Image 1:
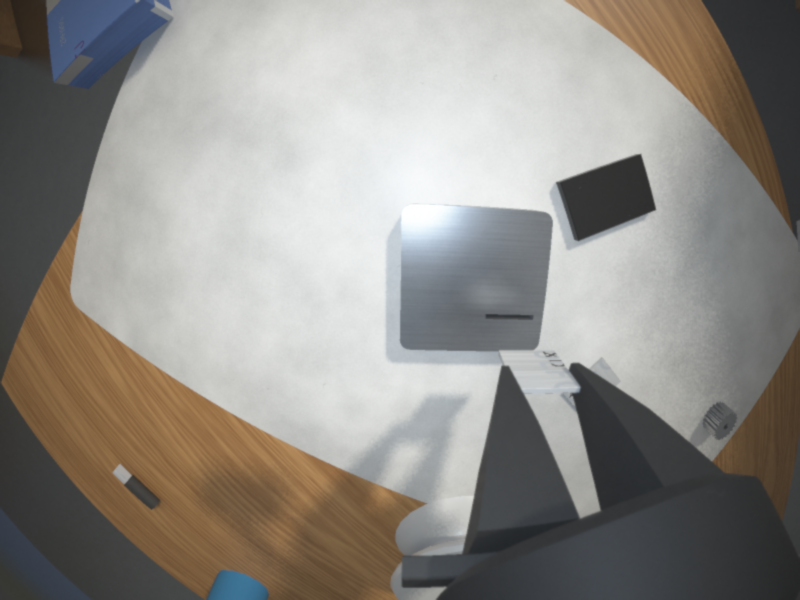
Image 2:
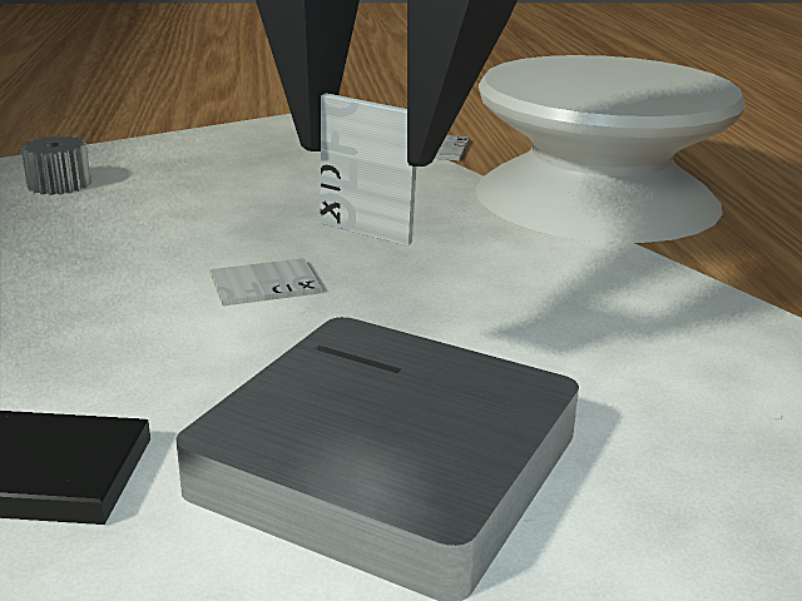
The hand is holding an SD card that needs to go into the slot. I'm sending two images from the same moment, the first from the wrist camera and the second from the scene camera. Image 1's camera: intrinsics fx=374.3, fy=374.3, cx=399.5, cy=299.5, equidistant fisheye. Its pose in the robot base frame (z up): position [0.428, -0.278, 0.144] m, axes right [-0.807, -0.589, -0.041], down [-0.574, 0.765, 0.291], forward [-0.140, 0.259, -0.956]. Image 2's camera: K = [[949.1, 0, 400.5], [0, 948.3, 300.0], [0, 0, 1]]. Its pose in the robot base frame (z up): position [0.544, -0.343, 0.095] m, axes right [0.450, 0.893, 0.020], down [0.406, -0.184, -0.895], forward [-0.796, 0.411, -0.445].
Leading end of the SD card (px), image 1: (526, 352)
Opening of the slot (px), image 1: (509, 317)
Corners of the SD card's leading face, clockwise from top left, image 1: (498, 350), (554, 350), (553, 354), (498, 354)
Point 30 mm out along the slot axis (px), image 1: (526, 341)
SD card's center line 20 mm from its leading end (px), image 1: (539, 374)
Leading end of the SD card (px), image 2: (365, 233)
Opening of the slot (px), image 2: (356, 358)
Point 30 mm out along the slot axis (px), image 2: (356, 249)
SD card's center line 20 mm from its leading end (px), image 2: (367, 154)
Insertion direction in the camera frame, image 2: [-0.02, 0.90, 0.45]
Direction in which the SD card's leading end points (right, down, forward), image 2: [-0.05, 0.88, 0.47]
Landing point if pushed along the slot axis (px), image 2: (364, 351)
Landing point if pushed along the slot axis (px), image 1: (508, 324)
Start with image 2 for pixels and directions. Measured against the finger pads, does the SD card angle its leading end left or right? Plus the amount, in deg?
4° left
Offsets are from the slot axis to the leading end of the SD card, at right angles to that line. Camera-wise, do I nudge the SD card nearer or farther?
nearer
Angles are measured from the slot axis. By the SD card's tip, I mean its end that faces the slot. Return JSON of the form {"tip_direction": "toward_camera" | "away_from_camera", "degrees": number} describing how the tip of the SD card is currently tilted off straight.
{"tip_direction": "away_from_camera", "degrees": 2}
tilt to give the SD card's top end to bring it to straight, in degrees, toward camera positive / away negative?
-2°
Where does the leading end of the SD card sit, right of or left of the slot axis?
Right
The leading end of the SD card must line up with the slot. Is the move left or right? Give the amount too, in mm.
2.0 mm left
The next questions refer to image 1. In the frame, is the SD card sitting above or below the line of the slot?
Below
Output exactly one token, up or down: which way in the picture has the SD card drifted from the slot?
down
